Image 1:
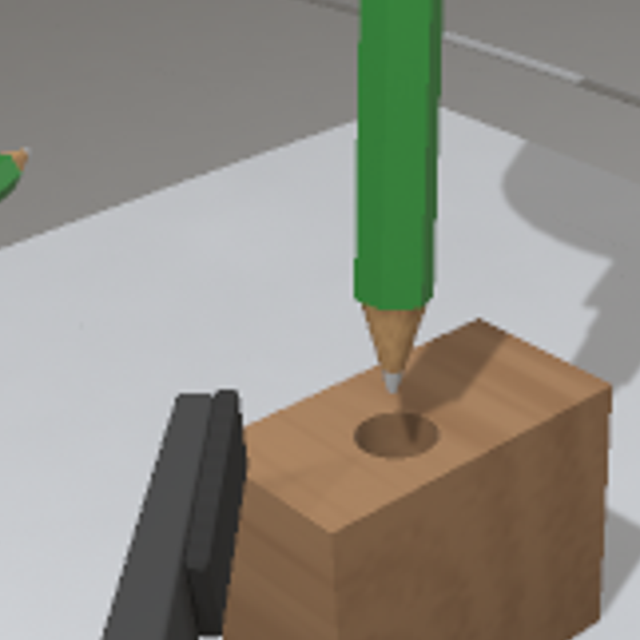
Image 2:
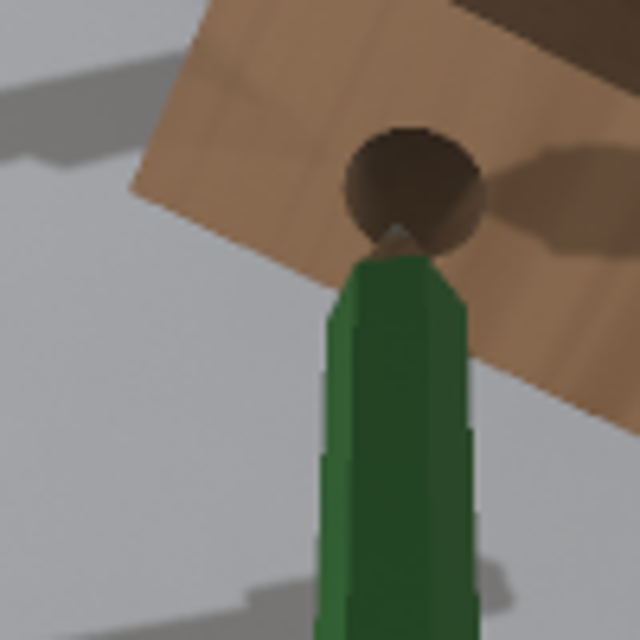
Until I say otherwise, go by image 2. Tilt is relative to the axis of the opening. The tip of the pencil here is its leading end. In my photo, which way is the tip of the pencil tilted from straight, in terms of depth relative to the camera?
Away from the camera

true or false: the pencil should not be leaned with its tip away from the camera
true

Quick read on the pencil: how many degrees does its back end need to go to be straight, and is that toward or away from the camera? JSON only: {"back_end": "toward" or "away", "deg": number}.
{"back_end": "away", "deg": 4}

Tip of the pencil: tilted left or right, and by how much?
Left by 8°
